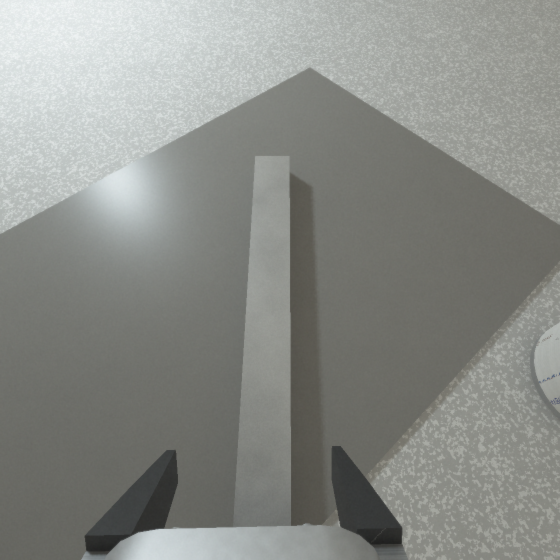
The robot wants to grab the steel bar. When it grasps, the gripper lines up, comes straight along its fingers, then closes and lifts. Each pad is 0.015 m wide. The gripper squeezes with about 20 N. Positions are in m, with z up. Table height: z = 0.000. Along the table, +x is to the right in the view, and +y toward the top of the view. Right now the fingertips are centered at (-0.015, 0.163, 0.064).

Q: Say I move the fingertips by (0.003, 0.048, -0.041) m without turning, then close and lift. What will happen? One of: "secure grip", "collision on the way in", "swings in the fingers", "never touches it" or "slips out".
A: never touches it

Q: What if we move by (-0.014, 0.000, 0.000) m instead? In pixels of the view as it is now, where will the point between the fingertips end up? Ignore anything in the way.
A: (218, 463)

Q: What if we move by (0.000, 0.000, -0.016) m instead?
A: (256, 466)
